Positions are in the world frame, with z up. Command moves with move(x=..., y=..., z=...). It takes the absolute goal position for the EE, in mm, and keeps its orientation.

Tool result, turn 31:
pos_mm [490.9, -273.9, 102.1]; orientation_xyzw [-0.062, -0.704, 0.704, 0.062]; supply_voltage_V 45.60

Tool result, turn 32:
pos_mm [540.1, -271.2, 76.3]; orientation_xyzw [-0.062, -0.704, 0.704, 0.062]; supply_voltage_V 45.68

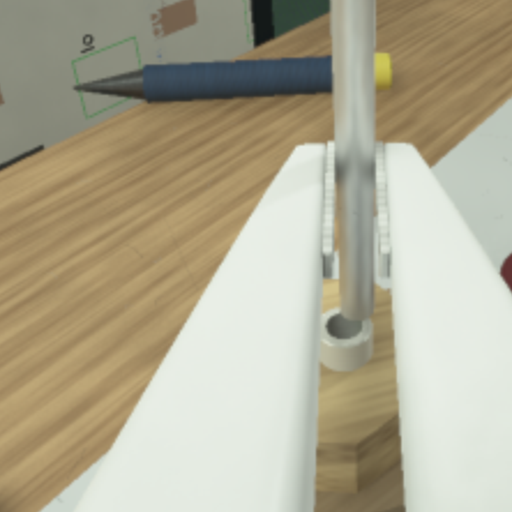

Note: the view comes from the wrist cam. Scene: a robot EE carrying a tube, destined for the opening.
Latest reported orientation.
[-0.062, -0.704, 0.704, 0.062]
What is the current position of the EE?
[540.1, -271.2, 76.3]
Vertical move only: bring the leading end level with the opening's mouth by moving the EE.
move(x=540.1, y=-271.2, z=73.6)
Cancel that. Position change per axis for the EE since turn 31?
[49.2, 2.7, -25.8]
